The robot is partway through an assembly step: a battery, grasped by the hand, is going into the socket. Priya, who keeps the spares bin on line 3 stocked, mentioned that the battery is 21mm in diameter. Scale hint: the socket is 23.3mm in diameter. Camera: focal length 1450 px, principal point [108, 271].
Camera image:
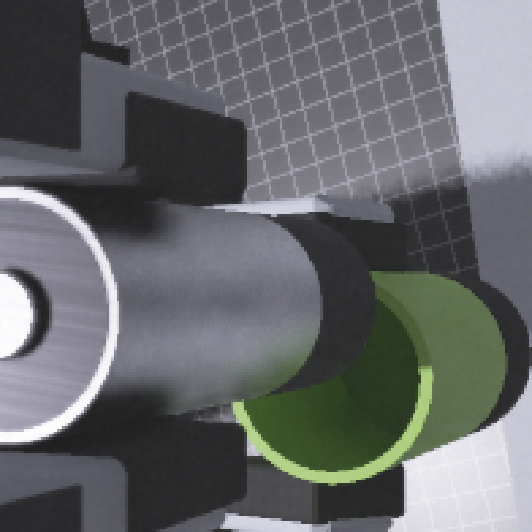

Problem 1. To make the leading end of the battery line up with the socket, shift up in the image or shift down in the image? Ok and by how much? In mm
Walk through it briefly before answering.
Tip at [294, 303], socket at [326, 377]
Gap along the axis ≈ 0.9 mm
Pushed straight in, it lands at [296, 303]
Its miss has a component of 76.8 px up in the image
Scale that way ≈ 8.11 px/mm
Offset = 76.8 / 8.11 = 9.5 mm
=> 9.5 mm down
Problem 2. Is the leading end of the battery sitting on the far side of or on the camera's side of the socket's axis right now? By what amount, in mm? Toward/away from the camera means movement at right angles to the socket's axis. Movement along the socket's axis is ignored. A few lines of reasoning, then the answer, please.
Tip at [294, 303], socket at [326, 377]
Gap along the axis ≈ 0.9 mm
Pushed straight in, it lands at [296, 303]
Its miss has a component of 21.0 px away from the camera
Scale that way ≈ 7.72 px/mm
Offset = 21.0 / 7.72 = 2.7 mm
=> 2.7 mm to the far side
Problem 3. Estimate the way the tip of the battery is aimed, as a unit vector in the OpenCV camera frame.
[0.45, 0.01, 0.89]
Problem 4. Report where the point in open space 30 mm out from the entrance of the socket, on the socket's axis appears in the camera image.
[236, 394]
